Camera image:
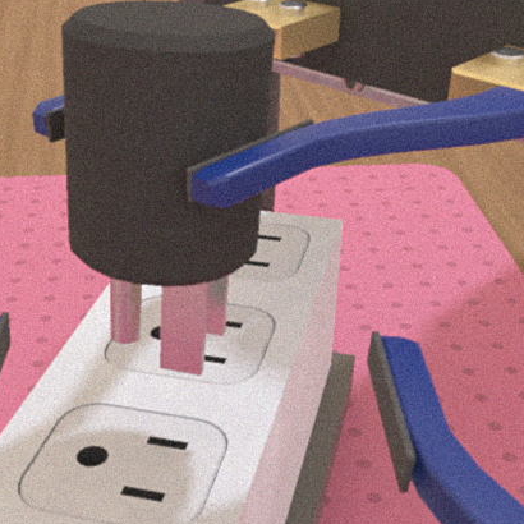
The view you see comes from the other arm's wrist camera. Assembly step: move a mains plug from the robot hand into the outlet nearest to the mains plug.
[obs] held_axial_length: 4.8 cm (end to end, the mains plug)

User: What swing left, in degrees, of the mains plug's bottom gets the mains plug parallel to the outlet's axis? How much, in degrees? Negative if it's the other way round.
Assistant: -4.0

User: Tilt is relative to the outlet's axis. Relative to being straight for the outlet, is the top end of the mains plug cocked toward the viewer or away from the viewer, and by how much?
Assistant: Away from the viewer, 4.8°

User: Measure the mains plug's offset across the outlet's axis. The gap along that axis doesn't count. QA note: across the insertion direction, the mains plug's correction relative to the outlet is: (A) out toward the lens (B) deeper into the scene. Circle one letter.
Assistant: A

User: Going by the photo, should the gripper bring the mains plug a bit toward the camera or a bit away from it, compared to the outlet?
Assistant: A bit toward the camera, 3.2 mm.

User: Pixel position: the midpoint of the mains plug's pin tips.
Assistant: (161, 345)

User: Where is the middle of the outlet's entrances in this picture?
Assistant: (125, 462)

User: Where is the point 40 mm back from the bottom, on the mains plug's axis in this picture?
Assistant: (168, 79)

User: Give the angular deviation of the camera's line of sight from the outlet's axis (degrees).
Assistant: 48.7°

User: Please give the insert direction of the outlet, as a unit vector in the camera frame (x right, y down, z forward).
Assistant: [0.01, 0.81, 0.59]

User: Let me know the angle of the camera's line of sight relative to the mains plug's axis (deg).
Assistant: 60.9°

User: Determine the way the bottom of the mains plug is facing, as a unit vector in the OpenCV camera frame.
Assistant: [-0.05, 0.86, 0.51]

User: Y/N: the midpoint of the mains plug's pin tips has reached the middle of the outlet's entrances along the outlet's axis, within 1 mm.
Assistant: no

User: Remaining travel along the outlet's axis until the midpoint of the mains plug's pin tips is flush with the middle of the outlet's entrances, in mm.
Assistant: 20.3 mm

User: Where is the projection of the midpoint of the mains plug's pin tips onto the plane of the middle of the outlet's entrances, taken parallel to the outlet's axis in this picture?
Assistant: (166, 446)
